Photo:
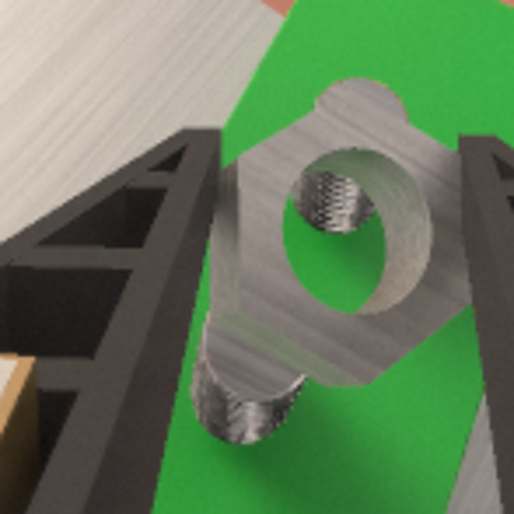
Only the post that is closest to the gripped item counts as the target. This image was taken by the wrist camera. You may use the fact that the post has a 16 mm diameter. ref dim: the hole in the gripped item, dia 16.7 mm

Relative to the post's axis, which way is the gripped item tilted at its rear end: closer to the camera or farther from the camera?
Closer
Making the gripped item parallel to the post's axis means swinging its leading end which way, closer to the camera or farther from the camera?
Closer
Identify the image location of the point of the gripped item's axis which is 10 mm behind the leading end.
(347, 232)
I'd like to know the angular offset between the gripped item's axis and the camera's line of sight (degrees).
19
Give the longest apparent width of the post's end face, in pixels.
115
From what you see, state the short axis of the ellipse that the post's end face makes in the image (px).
108
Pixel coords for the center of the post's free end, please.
(260, 337)
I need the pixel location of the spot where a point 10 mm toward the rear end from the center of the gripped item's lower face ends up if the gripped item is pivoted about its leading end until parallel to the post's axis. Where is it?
(332, 212)
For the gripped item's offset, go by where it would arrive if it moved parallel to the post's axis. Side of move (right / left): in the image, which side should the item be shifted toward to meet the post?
Left
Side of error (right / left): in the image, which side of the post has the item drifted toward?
Right
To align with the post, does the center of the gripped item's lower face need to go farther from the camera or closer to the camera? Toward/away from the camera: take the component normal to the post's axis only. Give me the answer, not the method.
Closer
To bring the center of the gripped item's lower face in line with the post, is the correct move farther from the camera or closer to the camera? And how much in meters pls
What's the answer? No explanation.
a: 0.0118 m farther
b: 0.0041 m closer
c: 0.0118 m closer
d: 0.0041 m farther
b
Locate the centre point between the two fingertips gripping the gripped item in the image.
(339, 156)
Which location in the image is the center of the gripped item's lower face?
(319, 244)
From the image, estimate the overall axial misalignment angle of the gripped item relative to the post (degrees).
15
